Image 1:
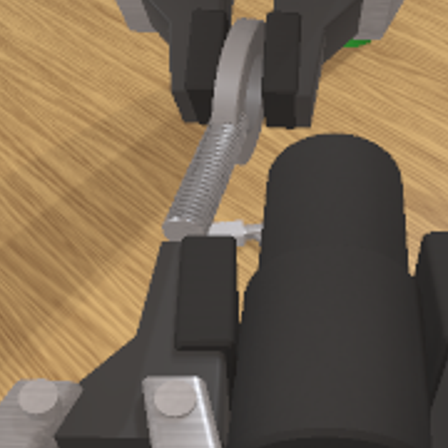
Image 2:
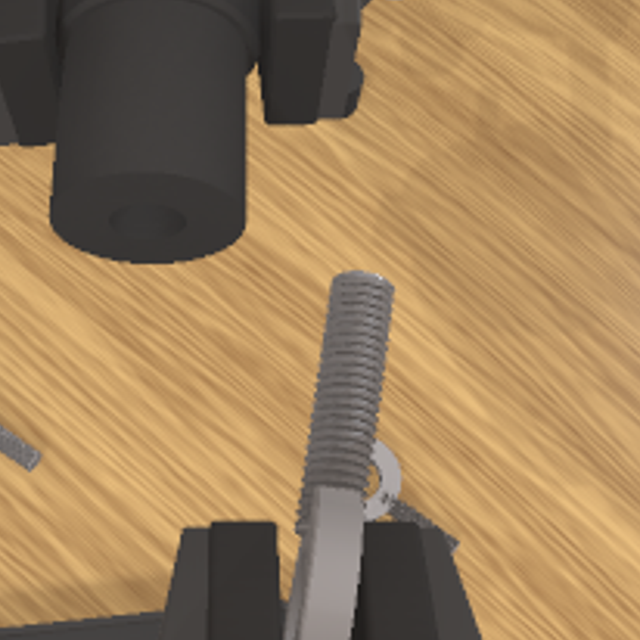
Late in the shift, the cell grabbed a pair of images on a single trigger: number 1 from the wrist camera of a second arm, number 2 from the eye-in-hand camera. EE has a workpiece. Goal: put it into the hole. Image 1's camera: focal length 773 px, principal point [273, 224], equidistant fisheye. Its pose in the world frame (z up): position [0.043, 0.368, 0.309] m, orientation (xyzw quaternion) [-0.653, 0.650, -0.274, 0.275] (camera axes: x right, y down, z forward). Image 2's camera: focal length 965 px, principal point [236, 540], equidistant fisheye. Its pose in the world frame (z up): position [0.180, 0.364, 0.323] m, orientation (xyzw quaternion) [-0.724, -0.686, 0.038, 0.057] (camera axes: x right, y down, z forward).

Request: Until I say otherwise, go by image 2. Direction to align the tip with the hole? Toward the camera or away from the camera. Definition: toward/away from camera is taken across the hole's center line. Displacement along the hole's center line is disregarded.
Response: toward
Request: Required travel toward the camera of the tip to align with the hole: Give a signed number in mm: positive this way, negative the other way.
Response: +14.9
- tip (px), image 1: [183, 234]
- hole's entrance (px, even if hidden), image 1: [334, 185]
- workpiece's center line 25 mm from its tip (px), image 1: [222, 141]
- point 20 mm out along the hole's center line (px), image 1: [335, 108]
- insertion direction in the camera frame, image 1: [-0.06, 0.72, -0.69]
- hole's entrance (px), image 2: [147, 222]
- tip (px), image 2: [363, 284]
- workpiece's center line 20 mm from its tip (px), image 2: [341, 440]
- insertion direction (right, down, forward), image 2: [0.00, -0.99, 0.16]
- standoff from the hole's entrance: 0.7 mm
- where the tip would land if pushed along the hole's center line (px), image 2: [362, 279]
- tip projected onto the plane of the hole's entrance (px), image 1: [182, 237]
